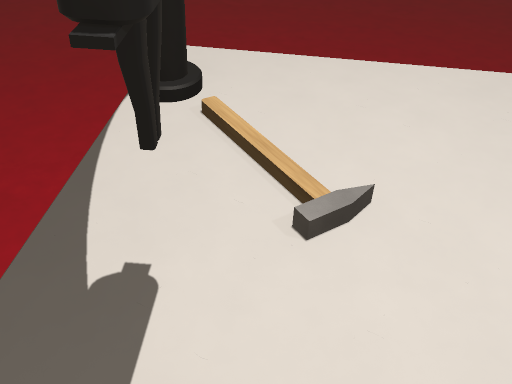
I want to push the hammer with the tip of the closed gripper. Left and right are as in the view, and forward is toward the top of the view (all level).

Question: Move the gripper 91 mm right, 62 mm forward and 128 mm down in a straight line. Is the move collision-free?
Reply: Yes
